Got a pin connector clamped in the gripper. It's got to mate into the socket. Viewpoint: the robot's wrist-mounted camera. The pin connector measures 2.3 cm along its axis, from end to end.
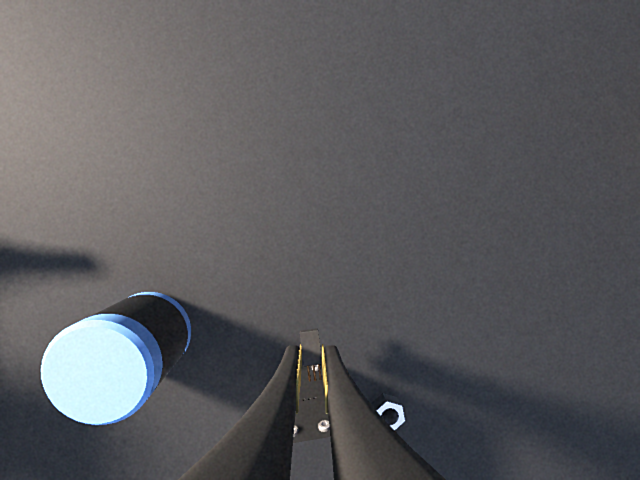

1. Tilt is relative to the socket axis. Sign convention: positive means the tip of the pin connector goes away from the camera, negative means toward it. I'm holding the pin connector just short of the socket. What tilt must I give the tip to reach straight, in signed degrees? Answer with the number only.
6
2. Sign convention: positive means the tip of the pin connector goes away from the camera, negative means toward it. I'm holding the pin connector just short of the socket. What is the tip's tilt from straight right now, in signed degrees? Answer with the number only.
-6
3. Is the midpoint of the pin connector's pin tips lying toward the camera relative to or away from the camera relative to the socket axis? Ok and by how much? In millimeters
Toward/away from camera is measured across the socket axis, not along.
Away, 1.7 mm
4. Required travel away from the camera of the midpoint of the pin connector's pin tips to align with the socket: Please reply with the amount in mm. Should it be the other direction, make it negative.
-1.7
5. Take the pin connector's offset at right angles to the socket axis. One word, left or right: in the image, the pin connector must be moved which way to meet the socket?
left
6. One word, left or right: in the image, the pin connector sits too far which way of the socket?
right
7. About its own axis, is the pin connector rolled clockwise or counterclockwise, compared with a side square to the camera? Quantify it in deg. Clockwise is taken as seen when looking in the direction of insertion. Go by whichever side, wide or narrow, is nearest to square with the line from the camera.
Unclear from this view: probably between 24 degrees clockwise and 5 degrees counterclockwise. I'd look again from closer, or from another side.
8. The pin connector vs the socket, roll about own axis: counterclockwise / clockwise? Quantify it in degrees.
Unclear from this view: somewhere between 26 degrees clockwise and 3 degrees counterclockwise. A closer look or another angle would help.
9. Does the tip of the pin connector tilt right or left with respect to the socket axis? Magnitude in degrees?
Left, 1 degree
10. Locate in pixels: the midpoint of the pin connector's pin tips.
(315, 380)
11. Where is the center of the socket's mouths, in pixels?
(309, 398)
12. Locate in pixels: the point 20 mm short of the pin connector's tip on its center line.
(309, 337)
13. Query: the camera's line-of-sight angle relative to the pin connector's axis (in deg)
66 degrees
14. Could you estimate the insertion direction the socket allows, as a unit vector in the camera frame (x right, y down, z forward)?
[0.13, 0.99, 0.08]
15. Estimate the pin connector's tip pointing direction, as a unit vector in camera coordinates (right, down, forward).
[0.13, 0.99, -0.02]
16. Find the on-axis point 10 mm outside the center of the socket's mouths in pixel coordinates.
(306, 378)
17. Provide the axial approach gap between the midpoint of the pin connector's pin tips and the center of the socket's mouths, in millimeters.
7.3 mm
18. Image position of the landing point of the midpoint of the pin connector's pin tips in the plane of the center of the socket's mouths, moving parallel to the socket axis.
(317, 395)
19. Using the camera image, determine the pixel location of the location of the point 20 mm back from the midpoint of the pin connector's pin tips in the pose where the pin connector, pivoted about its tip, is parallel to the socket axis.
(309, 339)
